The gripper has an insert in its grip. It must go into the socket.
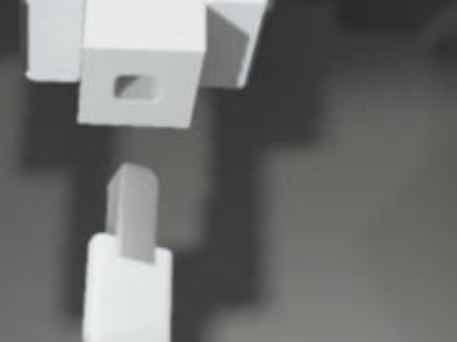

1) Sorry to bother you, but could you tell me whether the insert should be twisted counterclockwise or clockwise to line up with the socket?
Counterclockwise
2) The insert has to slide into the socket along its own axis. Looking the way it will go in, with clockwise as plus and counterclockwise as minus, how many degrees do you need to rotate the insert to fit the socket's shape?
-18°
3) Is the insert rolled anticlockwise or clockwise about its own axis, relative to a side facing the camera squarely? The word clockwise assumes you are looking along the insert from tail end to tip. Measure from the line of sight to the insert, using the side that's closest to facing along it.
clockwise
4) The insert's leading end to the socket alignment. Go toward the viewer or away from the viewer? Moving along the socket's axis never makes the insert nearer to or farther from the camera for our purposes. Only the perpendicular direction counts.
away
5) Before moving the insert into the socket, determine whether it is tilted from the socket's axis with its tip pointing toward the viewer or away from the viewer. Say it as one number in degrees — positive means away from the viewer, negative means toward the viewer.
0
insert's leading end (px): (134,172)
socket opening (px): (138,89)
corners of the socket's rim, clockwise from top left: (116,75), (163,77), (159,102), (113,100)
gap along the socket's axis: 20 mm
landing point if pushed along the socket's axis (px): (139,65)
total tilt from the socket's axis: 0 deg
